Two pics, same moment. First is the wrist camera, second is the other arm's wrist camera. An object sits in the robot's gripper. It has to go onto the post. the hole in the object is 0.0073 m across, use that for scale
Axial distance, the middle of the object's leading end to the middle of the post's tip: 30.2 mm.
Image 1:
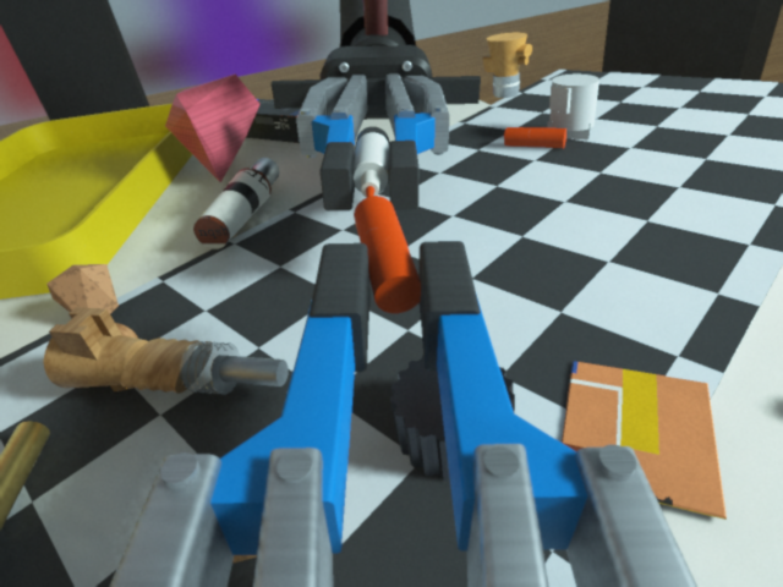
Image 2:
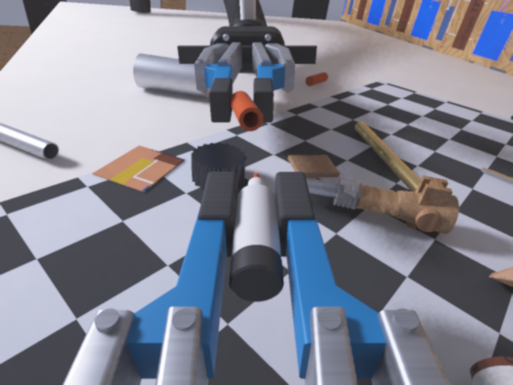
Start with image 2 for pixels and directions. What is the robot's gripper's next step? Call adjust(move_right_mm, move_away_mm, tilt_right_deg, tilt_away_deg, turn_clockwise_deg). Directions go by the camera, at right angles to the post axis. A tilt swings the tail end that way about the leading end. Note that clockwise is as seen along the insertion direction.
adjust(2.6, 10.3, 10, -5, 0)
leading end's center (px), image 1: (373, 213)
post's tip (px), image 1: (369, 198)
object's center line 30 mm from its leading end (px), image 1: (395, 283)
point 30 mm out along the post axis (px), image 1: (366, 245)
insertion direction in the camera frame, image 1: [-0.01, -0.60, 0.80]
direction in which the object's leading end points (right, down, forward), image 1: [-0.19, -0.65, 0.73]
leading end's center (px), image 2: (251, 119)
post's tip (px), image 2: (256, 175)
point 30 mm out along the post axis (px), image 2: (256, 141)
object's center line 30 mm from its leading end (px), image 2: (241, 103)
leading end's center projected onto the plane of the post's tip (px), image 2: (249, 151)
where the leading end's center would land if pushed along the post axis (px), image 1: (375, 169)
